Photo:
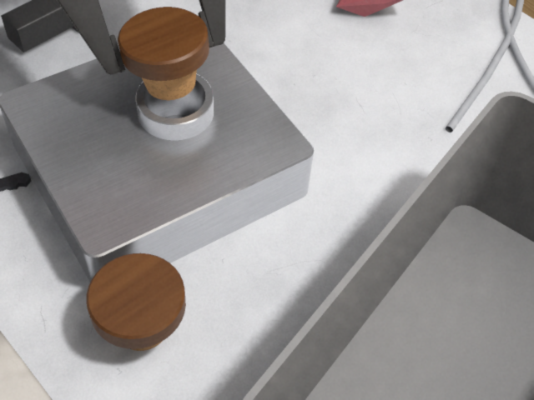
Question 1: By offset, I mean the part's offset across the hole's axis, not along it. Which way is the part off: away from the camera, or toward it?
away
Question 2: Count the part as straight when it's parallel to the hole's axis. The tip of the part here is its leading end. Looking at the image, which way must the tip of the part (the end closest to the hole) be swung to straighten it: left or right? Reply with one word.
left
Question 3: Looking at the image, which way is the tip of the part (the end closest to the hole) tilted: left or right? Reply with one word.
right
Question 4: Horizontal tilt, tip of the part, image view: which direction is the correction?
Left
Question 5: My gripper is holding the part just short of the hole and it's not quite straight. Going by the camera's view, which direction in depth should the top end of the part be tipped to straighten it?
Toward the camera
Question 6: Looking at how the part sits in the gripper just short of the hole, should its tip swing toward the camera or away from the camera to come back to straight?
Its tip should swing 2.6° away from the camera.
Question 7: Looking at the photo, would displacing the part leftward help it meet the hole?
No
